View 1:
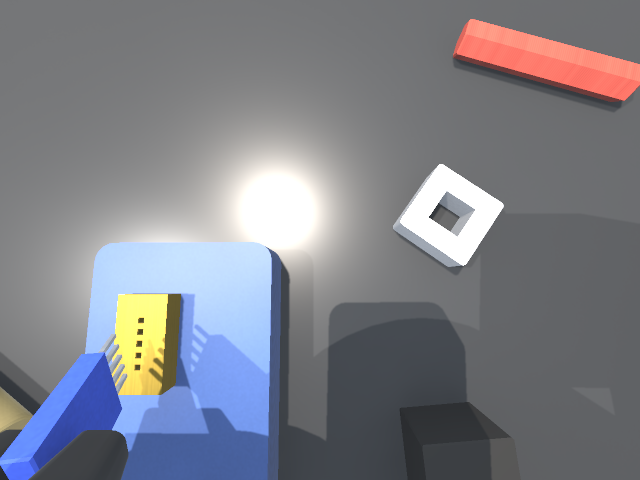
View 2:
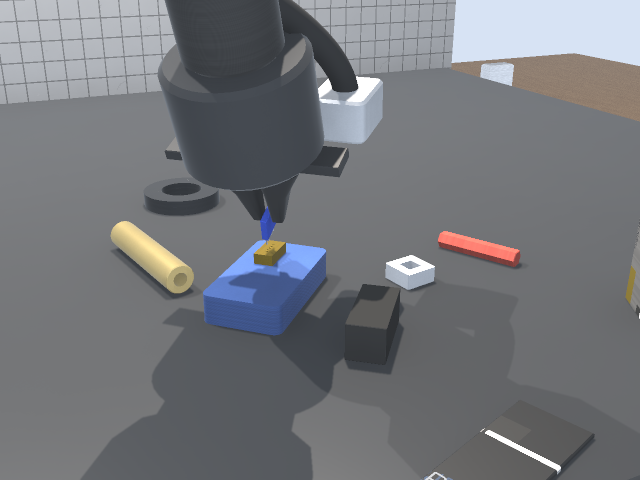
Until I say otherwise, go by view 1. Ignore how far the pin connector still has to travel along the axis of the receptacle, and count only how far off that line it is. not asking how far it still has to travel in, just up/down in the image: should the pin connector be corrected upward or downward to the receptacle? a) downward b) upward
b

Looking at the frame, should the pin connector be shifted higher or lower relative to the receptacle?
Higher

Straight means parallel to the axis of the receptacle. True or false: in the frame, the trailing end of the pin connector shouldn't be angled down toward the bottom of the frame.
True

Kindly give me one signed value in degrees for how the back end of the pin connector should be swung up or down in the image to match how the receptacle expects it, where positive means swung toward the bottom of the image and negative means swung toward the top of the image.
-32°

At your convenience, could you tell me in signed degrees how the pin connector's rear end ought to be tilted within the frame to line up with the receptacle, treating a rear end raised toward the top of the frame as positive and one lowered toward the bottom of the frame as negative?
+32°
